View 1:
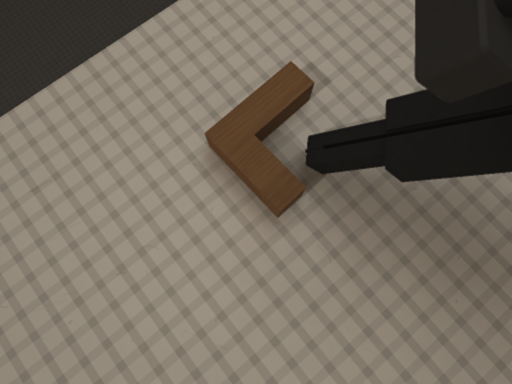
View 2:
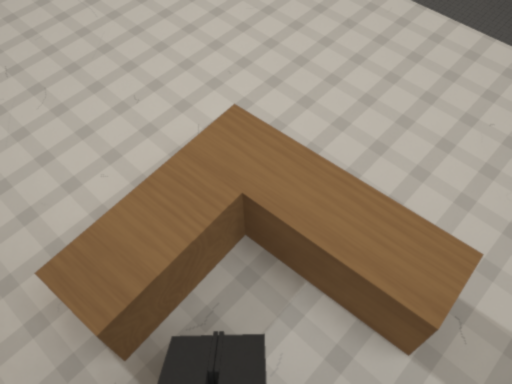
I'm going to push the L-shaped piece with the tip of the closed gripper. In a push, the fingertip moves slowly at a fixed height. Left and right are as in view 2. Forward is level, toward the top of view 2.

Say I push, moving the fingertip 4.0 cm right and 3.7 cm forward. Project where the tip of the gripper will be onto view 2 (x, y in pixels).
(364, 233)

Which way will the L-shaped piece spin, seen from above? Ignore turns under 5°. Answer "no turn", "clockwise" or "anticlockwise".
anticlockwise
